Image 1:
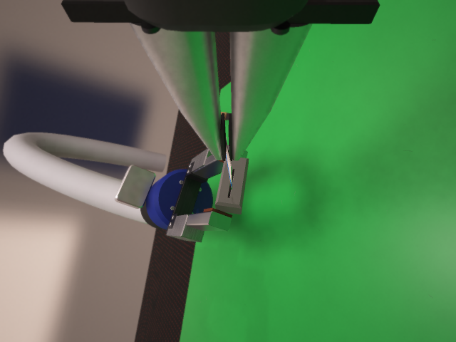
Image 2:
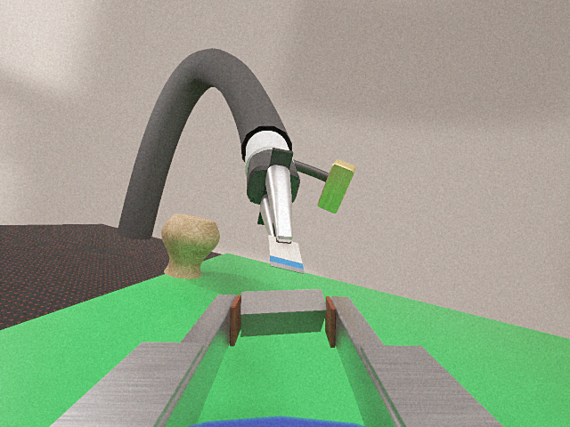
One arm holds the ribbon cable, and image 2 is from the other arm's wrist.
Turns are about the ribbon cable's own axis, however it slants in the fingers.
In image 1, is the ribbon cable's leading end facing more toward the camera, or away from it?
away

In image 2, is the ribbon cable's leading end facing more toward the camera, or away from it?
toward

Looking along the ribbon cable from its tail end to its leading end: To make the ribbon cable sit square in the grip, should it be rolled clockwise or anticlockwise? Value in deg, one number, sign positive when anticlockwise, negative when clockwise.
-11

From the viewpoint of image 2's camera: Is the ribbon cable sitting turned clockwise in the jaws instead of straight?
yes
